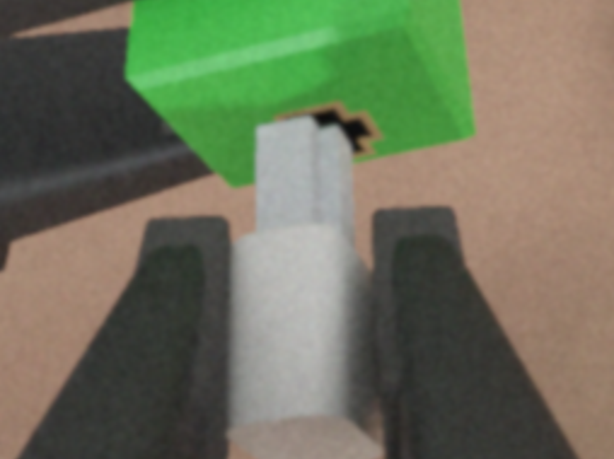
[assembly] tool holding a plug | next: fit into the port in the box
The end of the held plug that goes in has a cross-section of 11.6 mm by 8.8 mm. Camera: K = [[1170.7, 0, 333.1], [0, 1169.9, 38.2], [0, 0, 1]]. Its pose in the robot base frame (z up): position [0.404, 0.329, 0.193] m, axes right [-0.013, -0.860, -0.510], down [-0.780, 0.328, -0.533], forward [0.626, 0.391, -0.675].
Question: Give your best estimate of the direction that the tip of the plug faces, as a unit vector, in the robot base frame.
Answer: [1.00, -0.01, 0.05]

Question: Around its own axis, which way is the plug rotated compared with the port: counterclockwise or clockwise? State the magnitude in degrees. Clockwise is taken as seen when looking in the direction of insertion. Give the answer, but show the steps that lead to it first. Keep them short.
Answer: Across its tip, its midline runs from (266, 151) to (335, 136)
Matched to the port, that would run from (267, 151) to (335, 136)
So it's rolled about 1° clockwise
Answer: clockwise, 1 degree

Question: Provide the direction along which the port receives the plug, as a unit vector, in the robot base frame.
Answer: [1.00, -0.01, 0.05]

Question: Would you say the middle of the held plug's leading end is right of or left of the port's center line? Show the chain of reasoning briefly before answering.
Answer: Tip at (300, 143), port at (326, 135)
Gap along the axis ≈ 5.7 mm
Pushed straight in, it lands at (300, 104)
Its miss has a component of 25.1 px left
Scale that way ≈ 7.96 px/mm
Offset = 25.1 / 7.96 = 3.2 mm
Answer: left

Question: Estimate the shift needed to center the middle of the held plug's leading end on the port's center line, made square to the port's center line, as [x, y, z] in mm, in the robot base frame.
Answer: [0.5, 1.2, -8.1]

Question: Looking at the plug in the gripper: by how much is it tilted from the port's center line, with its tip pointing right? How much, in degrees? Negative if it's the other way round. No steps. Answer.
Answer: 0

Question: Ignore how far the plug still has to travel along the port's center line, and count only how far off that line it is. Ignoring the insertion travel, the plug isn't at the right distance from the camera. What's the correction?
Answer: Move it farther from the camera.

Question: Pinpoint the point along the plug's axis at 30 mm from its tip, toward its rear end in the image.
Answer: (305, 389)

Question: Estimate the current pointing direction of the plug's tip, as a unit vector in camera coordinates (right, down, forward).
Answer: [-0.03, -0.81, 0.58]

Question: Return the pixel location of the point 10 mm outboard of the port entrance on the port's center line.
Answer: (328, 204)
